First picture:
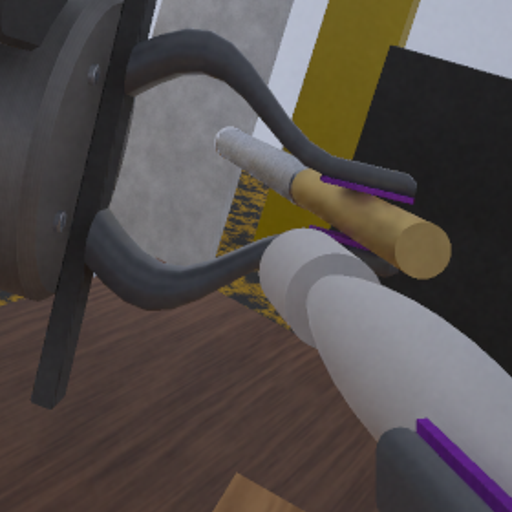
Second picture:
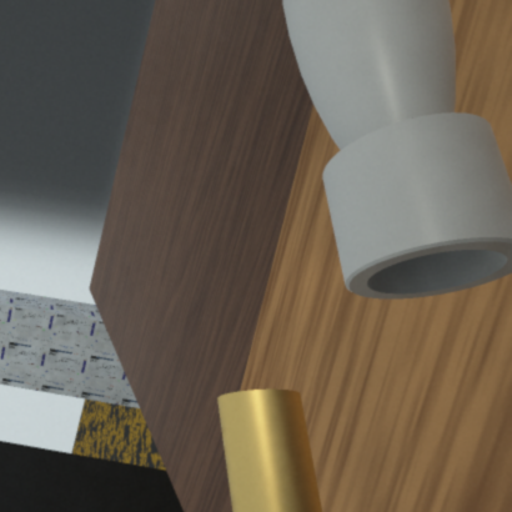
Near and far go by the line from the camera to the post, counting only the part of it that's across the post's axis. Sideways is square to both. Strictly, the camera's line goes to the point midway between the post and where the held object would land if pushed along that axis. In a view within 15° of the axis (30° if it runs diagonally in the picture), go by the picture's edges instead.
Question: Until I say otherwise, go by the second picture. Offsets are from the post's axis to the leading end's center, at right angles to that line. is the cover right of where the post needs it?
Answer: yes
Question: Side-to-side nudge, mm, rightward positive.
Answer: -20.2 mm
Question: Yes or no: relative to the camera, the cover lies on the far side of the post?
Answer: No
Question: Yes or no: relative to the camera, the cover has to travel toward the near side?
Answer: No
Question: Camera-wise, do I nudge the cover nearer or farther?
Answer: farther
